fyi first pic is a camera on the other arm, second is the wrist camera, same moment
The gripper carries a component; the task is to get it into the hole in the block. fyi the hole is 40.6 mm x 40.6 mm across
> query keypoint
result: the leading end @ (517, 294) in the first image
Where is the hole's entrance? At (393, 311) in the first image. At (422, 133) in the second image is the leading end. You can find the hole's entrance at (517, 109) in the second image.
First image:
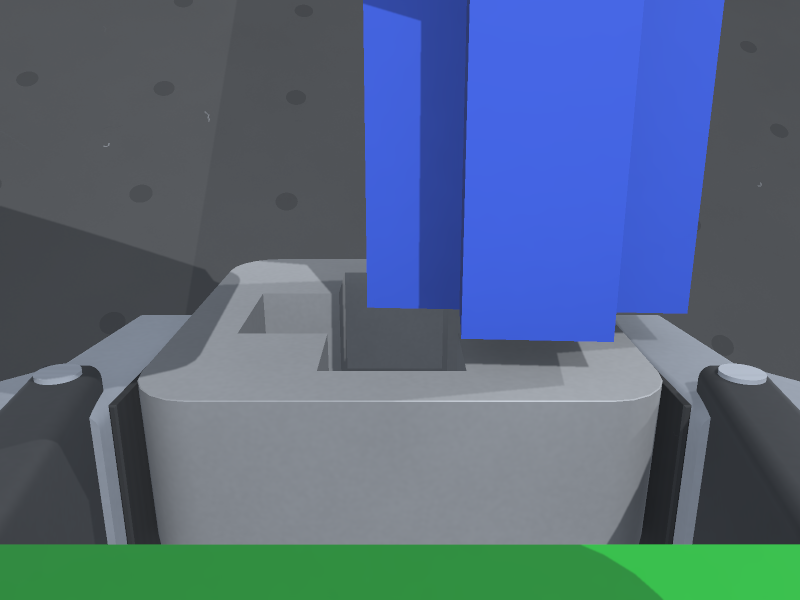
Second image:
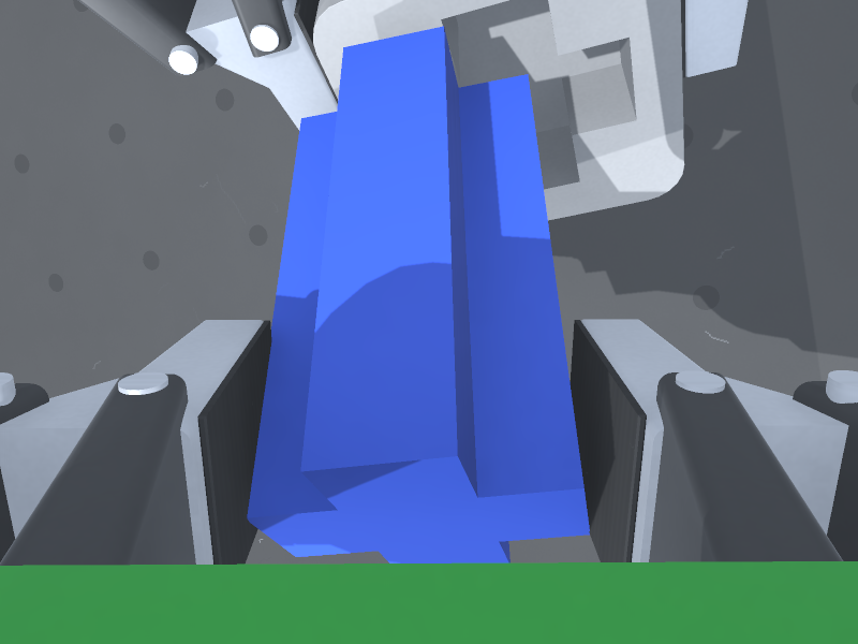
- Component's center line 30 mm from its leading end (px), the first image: (529, 64)
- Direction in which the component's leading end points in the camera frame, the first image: [0.00, 0.97, 0.26]
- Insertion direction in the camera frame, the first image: [0.00, 0.95, 0.32]
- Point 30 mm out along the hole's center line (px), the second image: (530, 227)
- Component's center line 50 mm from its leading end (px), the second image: (422, 373)
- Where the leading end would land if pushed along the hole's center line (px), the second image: (422, 121)
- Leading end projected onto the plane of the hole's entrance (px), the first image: (516, 316)

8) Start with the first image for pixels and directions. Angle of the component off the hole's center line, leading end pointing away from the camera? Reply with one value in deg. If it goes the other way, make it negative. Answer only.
-3

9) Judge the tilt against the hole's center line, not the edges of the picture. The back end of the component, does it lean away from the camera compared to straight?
Yes

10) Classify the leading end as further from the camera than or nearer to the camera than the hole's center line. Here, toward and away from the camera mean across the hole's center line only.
Nearer

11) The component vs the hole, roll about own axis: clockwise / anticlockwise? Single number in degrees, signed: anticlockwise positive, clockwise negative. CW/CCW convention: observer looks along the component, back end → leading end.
-4

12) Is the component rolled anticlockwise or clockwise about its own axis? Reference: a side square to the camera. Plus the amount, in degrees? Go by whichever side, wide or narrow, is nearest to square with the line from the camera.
Anticlockwise, 7°

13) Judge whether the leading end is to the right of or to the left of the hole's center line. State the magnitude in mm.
Right, 17.4 mm

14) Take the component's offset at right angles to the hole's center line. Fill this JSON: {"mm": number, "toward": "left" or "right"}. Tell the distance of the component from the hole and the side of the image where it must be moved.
{"mm": 17.4, "toward": "left"}

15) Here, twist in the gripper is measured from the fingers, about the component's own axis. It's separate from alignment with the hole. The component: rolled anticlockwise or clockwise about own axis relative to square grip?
Anticlockwise

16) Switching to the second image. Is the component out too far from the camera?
Yes

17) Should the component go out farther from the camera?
No

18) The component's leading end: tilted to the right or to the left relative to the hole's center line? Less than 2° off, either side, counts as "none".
none
